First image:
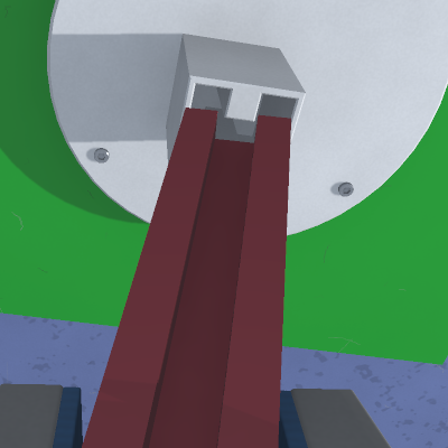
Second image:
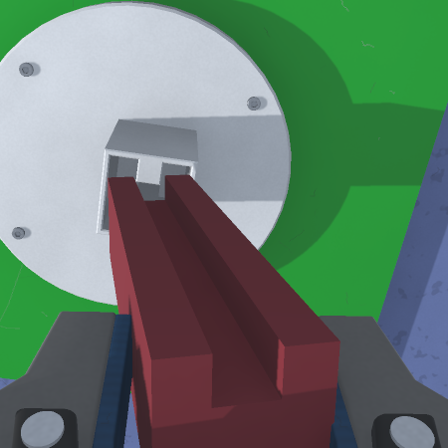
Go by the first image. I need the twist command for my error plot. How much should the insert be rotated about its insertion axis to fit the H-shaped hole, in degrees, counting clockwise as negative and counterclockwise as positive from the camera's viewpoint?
-7°
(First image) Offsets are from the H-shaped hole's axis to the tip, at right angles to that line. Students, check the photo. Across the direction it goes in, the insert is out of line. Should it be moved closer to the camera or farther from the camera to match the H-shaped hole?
Farther
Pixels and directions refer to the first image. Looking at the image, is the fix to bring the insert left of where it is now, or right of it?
The fix is to bring it right.
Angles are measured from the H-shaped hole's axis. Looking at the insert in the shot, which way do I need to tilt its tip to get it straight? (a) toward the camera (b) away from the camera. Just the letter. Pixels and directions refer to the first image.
b
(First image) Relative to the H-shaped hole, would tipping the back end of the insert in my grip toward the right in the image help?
Yes
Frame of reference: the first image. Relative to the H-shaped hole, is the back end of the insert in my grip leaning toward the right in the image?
No
